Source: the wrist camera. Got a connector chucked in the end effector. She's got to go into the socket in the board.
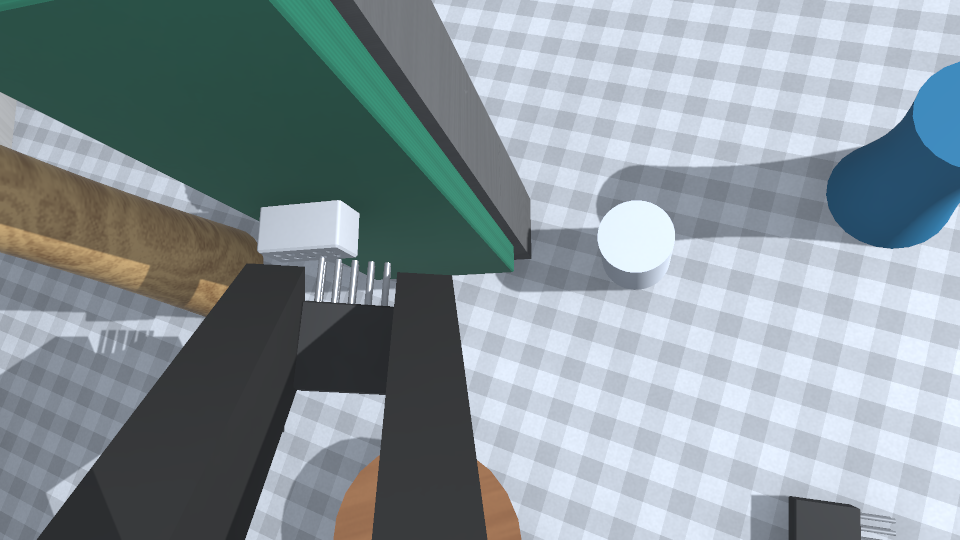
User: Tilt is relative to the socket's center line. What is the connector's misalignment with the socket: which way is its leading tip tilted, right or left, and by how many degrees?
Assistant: Right, 3 degrees
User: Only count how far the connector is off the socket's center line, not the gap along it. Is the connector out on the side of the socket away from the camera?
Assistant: No
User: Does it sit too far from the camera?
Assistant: No.
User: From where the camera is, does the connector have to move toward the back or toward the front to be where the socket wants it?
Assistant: back
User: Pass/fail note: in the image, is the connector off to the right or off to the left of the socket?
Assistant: Off to the right
